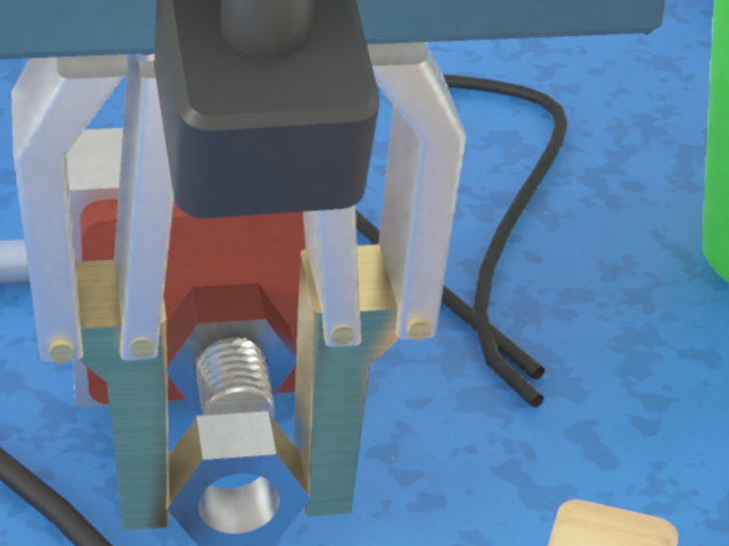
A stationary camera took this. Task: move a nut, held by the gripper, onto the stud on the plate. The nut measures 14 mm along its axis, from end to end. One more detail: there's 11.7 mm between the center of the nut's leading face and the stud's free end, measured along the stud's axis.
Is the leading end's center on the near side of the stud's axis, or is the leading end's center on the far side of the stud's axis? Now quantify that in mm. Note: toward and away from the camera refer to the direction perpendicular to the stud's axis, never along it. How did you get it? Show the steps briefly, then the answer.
Leading end at [231, 459], stud at [239, 416]
Gap along the axis ≈ 11.7 mm
Pushed straight on, it lands at [226, 423]
Its miss has a component of 3.7 px to the far side
Scale that way ≈ 3.51 px/mm
Offset = 3.7 / 3.51 = 1.1 mm
Answer: 1.1 mm to the far side
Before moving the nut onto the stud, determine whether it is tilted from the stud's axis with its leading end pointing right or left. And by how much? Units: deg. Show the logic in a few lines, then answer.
Leading end at [231, 459]
10 mm back along its center line: [237, 491]
If it were straight, that would be at [237, 491]
The difference has a component of 0.0 px left
At about 4.87 px/mm, that's 0.0 / 4.87 = 0.0 mm
Its back end leans asin(0.0 / 10) = 0° that way
Answer: 0°
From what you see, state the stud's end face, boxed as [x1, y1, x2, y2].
[206, 391, 272, 442]
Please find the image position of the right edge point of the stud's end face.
[272, 411]
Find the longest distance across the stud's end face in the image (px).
68
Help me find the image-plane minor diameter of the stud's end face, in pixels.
51
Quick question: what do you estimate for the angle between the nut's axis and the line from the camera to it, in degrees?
42
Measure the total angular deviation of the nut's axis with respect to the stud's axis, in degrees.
0
